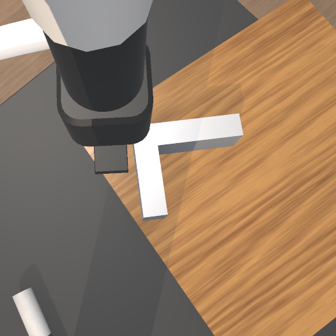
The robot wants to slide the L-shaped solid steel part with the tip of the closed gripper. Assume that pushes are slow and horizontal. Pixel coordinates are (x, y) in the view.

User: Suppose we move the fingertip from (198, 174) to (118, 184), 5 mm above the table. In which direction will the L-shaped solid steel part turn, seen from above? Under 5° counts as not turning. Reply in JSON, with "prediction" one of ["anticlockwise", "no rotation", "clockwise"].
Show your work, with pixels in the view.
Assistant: In the view, it goes mostly left.
The center of mass is at (171, 154).
The push's line passes below the center of mass.
Pushing left, below the center of mass, turns it clockwise.
Answer: {"prediction": "clockwise"}
